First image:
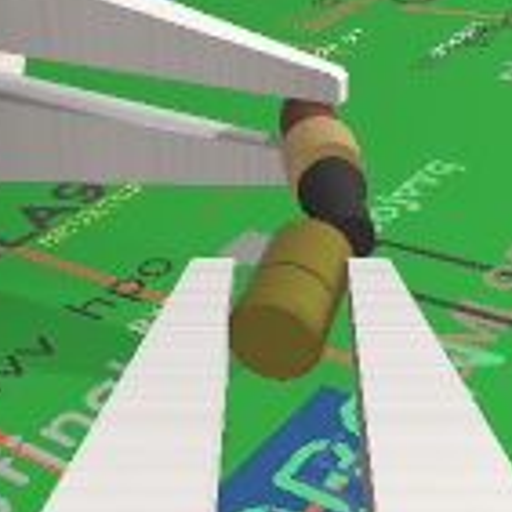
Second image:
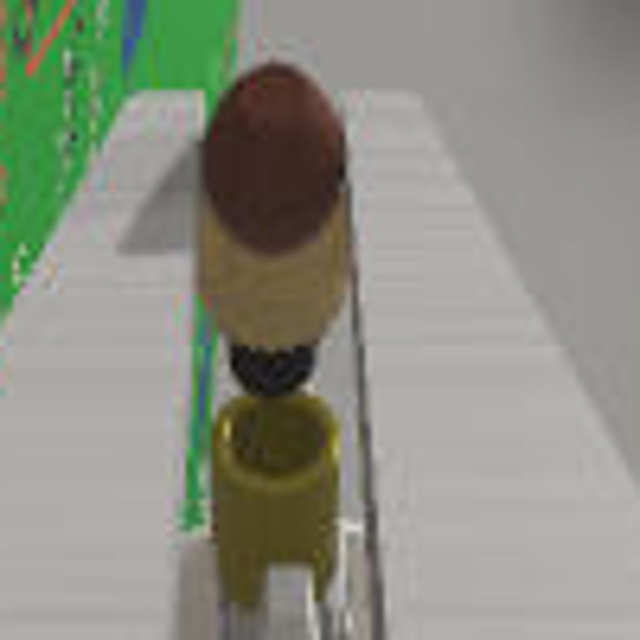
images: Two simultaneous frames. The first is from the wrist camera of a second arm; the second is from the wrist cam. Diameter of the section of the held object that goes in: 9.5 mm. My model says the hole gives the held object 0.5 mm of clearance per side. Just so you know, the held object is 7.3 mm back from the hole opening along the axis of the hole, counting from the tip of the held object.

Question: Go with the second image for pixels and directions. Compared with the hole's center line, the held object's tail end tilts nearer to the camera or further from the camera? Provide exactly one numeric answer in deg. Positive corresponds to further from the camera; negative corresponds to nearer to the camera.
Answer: -20

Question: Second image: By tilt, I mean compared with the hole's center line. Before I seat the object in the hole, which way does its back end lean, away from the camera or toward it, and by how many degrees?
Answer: Toward the camera, by 20 degrees.

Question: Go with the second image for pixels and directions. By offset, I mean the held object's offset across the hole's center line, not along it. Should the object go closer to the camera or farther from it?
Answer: Closer

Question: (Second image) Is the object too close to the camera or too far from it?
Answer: Too far

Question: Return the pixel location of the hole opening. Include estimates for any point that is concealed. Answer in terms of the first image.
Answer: (310, 256)

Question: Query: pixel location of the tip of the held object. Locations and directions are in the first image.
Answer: (348, 240)

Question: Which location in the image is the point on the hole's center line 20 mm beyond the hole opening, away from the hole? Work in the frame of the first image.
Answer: (335, 202)

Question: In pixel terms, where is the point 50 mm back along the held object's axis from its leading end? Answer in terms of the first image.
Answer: (308, 123)

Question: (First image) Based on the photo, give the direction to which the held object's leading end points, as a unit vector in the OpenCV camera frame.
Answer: [0.12, 0.45, -0.88]

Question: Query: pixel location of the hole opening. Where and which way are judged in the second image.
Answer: (274, 436)

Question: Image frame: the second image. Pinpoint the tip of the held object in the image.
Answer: (272, 356)

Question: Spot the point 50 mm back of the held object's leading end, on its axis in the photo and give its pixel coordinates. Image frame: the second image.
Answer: (273, 161)

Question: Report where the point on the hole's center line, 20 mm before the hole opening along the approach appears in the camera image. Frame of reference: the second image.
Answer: (274, 313)

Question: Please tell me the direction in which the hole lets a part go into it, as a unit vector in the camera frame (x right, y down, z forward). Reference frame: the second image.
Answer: [-0.01, 0.78, 0.62]

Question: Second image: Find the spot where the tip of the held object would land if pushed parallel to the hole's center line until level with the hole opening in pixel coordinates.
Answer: (272, 399)

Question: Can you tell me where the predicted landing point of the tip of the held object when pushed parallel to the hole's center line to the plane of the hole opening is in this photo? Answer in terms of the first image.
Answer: (340, 262)

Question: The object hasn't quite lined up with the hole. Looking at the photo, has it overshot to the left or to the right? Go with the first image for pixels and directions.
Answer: It has overshot to the right.

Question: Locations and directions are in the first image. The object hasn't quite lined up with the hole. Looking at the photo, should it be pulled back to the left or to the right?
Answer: It should be pulled back to the left.
